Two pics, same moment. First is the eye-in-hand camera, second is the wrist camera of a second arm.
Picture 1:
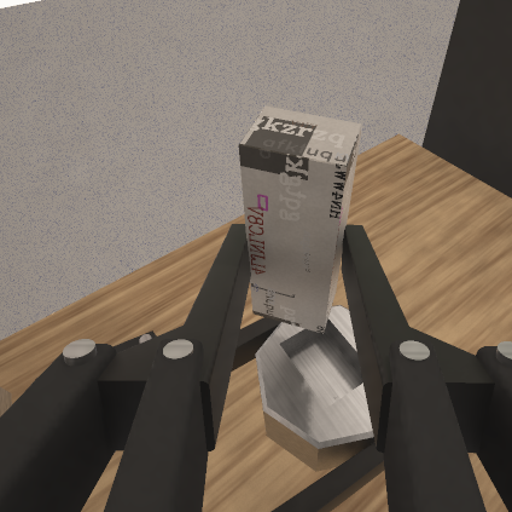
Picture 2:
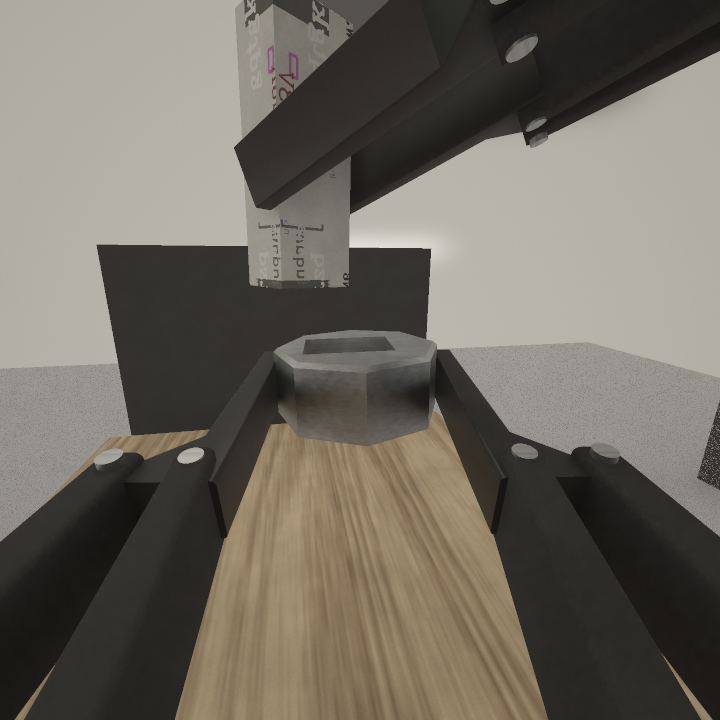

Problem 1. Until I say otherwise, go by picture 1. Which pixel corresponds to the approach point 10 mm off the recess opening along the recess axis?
(327, 342)
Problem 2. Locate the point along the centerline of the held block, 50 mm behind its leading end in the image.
(300, 185)
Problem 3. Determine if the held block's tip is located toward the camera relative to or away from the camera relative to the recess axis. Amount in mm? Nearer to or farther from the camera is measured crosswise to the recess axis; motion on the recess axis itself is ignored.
away, 8.5 mm
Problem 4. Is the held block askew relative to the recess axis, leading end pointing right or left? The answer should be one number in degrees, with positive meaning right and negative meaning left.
-2
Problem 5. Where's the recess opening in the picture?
(326, 358)
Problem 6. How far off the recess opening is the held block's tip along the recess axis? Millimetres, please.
18.9 mm
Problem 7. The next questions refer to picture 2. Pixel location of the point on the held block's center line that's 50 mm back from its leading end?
(296, 86)
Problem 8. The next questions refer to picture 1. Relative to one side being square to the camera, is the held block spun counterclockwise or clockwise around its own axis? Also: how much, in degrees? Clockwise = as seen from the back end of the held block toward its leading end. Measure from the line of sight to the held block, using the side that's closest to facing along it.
clockwise, 15°
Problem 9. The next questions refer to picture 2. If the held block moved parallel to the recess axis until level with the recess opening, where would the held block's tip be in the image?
(304, 349)
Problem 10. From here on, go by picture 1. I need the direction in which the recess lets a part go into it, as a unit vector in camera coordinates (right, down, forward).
[0.00, 0.72, 0.69]
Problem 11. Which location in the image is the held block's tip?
(295, 303)
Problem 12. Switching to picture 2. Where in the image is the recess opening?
(347, 344)
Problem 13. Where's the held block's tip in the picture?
(300, 286)
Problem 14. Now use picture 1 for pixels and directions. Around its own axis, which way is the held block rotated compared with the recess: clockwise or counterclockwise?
counterclockwise
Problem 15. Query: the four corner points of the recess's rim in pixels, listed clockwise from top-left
(279, 343), (326, 316), (375, 374), (325, 408)
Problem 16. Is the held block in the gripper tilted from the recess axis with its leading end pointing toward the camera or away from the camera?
away
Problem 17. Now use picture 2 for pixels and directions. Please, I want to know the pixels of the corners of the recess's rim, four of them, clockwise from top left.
(305, 339), (384, 336), (395, 350), (302, 354)
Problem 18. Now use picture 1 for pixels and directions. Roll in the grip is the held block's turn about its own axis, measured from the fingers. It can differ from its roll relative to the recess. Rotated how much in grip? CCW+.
-17°
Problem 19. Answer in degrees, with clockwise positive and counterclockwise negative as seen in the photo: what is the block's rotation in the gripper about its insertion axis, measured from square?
+17°
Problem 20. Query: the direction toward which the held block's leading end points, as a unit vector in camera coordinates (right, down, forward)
[-0.03, 0.69, 0.72]
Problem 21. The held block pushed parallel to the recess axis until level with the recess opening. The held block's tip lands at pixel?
(295, 335)
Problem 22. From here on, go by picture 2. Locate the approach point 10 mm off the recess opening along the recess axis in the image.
(346, 313)
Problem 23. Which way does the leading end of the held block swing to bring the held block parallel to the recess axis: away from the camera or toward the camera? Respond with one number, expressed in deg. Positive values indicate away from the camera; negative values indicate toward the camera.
0
